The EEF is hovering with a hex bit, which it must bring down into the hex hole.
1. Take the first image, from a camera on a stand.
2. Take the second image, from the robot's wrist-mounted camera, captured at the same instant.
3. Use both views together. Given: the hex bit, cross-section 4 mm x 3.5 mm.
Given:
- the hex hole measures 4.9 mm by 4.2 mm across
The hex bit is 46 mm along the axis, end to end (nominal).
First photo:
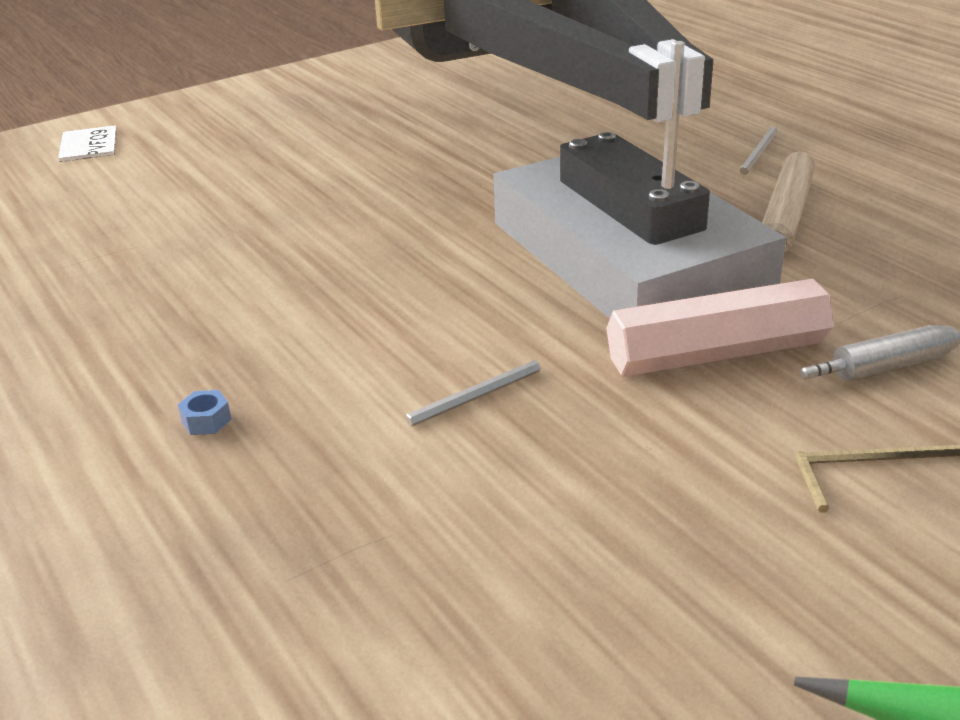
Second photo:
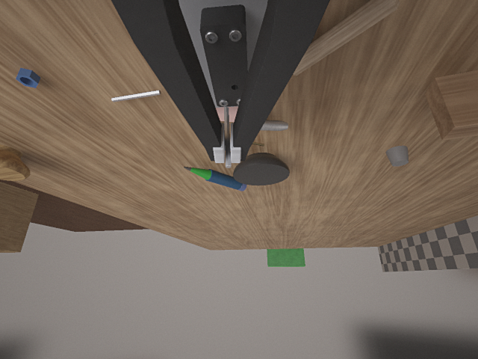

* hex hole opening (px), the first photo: (658, 177)
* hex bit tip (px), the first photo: (667, 186)
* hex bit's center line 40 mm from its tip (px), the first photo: (676, 63)
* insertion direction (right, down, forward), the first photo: [0.04, 0.83, 0.56]
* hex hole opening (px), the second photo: (234, 87)
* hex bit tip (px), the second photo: (226, 108)
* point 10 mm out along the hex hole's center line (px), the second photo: (234, 99)
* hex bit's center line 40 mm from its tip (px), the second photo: (228, 157)
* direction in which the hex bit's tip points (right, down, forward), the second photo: [-0.04, -0.91, 0.41]
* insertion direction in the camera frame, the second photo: [0.00, -0.93, 0.37]
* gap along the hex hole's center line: 4.4 mm
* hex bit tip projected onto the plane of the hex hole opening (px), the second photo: (226, 103)
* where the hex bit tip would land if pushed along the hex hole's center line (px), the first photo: (666, 199)

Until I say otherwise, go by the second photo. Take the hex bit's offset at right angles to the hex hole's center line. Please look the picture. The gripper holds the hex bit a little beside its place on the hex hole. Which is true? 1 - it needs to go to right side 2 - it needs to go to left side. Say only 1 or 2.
1

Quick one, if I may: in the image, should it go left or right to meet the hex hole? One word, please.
right

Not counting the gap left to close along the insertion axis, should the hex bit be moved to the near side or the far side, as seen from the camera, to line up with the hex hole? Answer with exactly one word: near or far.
near

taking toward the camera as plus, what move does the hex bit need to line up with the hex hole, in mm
+15.8 mm

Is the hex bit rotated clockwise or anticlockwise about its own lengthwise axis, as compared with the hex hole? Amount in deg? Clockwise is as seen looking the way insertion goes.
Can't tell exactly from this view: somewhere between 32° clockwise and 1° anticlockwise. A closer look or another angle would help.

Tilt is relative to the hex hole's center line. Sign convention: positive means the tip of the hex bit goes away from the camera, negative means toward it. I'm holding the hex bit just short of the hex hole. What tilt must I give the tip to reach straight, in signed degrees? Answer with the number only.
-2

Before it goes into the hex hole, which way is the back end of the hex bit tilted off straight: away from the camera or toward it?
The back end is tilted 2° toward the camera.
